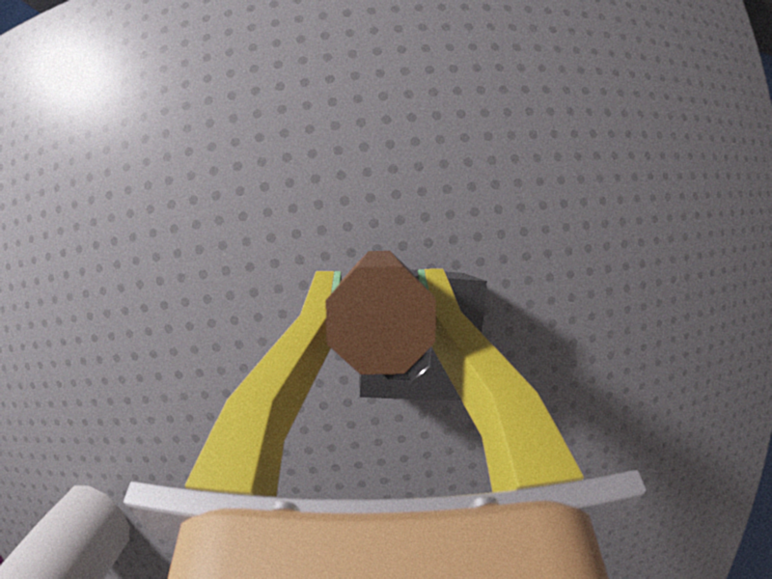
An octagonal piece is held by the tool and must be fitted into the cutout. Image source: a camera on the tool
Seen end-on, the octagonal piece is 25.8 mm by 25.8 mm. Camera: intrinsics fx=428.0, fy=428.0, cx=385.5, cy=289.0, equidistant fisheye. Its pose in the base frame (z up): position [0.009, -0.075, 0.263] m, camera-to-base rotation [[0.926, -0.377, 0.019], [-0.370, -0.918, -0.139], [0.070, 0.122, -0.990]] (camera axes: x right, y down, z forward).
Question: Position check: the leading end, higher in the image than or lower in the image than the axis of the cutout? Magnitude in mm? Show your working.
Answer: Leading end at [379, 276], cutout at [401, 353]
Gap along the axis ≈ 2.7 mm
Pushed straight in, it lands at [379, 276]
Its miss has a component of 78.1 px toward the top of the picture
Scale that way ≈ 1.93 px/mm
Offset = 78.1 / 1.93 = 40.5 mm
=> higher, 40.5 mm

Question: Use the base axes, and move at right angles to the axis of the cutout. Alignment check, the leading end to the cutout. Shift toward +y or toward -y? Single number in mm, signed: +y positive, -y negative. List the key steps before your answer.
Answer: Move to the right ≈ 11.5 mm, along [0.93, -0.37, 0.00]
Move toward the bottom of the picture ≈ 40.5 mm, along [-0.37, -0.93, 0.00]
y: 11.5 × -0.37 + 40.5 × -0.93 = -41.9 mm
=> -41.9

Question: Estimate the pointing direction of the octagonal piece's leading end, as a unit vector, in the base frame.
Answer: [0.05, -0.02, -1.00]

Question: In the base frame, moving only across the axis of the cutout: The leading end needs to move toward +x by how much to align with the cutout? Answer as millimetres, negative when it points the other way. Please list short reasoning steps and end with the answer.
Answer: Move to the right ≈ 11.5 mm, along [0.93, -0.37, 0.00]
Move toward the bottom of the picture ≈ 40.5 mm, along [-0.37, -0.93, 0.00]
x: 11.5 × 0.93 + 40.5 × -0.37 = -4.3 mm
=> -4.3

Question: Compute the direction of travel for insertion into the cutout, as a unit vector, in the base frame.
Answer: [0.00, 0.00, -1.00]

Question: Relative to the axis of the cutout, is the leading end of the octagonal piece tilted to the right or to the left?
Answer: right

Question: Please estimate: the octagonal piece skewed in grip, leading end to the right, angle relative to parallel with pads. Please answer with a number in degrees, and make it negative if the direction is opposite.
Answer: 0
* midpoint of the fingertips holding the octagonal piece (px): [379, 285]
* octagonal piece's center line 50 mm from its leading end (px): [380, 288]
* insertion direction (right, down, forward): [-0.07, -0.12, 0.99]
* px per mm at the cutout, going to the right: 1.9
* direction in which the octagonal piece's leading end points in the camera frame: [-0.02, -0.12, 0.99]
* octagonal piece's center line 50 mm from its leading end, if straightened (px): [387, 288]
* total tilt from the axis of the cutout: 3°
